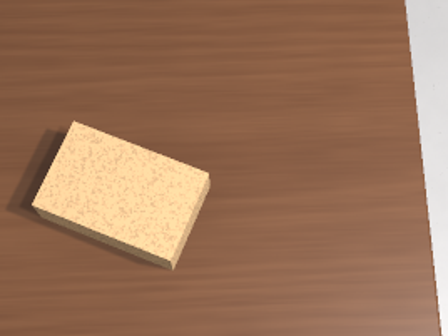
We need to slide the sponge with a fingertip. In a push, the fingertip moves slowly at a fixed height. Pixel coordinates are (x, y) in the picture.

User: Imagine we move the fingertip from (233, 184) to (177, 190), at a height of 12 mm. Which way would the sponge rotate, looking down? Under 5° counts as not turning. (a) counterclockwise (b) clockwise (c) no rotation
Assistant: c
